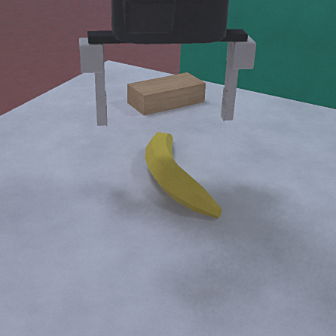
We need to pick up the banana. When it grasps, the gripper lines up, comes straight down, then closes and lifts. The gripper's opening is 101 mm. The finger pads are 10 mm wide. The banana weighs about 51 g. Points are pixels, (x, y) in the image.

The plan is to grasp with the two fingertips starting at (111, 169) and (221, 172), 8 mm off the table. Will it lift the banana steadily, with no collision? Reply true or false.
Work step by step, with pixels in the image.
Way in: clear.
The fingers overlap it by 15 mm from their tips.
Width at the pads: 30 mm
Once gripped, the pads press on it about 10° from head-on.
Weight: about 51 g
Center of mass: (169, 167), 7 mm horizontally from the middle of where it's gripped
The pads can hold that.
Answer: true
